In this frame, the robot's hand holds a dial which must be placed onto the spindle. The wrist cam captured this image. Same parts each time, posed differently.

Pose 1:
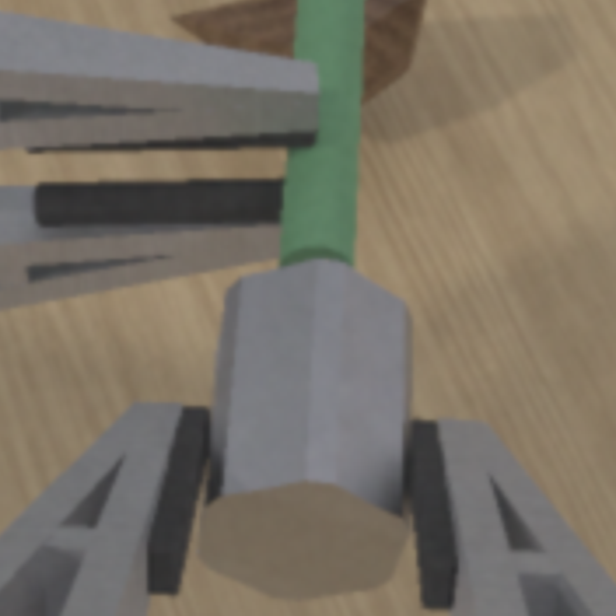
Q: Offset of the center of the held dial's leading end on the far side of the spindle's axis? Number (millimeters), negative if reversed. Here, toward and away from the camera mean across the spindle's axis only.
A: 0
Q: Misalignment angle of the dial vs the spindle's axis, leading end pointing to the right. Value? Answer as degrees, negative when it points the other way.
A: 0

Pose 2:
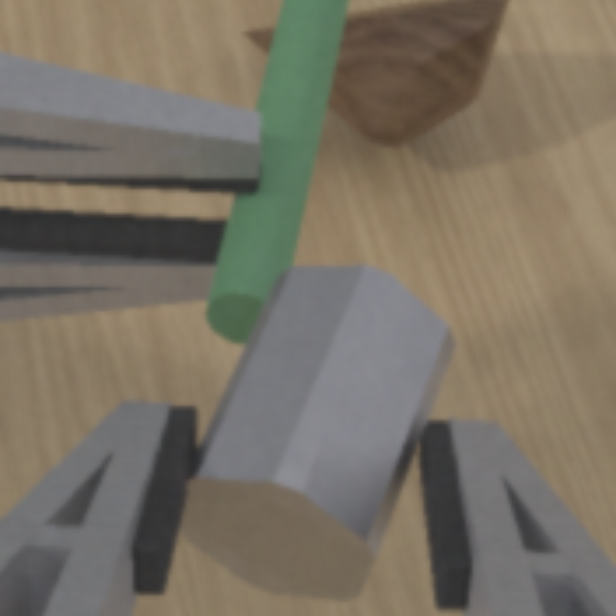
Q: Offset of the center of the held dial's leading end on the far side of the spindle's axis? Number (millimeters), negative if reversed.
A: -5
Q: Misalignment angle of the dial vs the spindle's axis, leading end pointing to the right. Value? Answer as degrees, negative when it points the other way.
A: 10

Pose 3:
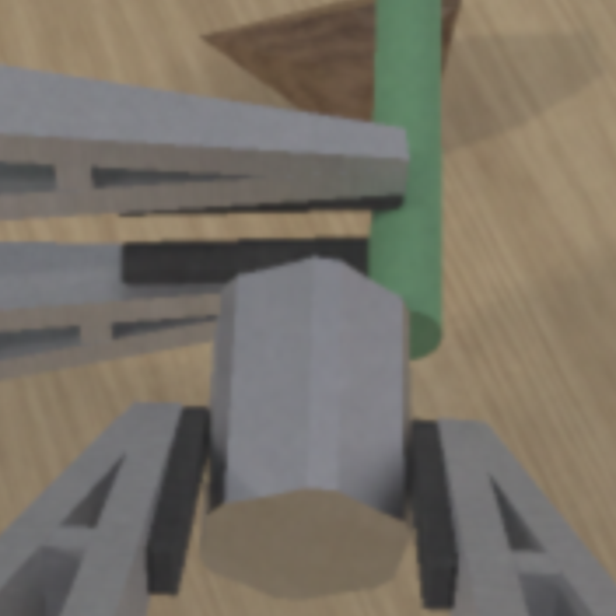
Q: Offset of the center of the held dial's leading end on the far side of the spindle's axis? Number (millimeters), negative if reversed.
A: -4
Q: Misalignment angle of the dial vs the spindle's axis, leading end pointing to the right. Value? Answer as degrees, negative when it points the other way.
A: -1

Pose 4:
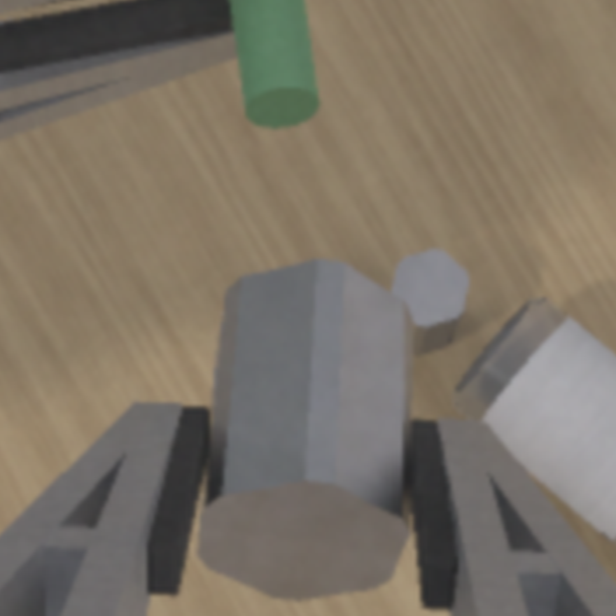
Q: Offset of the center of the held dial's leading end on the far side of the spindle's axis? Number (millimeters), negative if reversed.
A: -1
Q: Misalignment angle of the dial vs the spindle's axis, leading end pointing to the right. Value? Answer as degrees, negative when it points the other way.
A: 8

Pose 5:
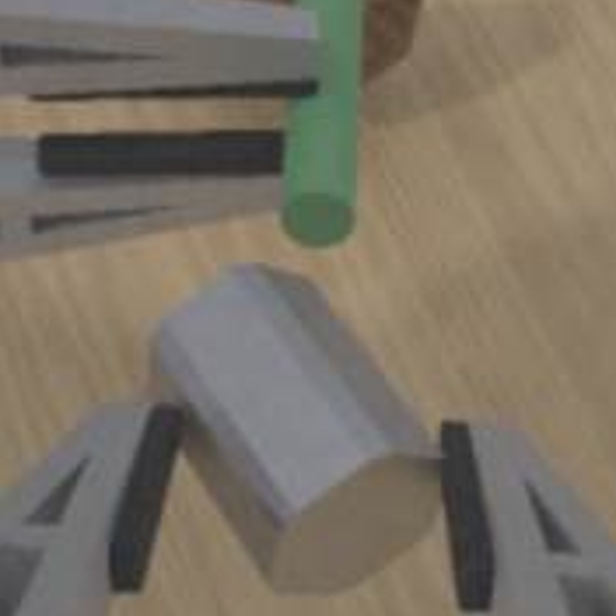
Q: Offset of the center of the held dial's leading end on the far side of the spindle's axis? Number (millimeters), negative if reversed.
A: 2
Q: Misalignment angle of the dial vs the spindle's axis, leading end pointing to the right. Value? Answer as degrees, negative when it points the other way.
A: -32
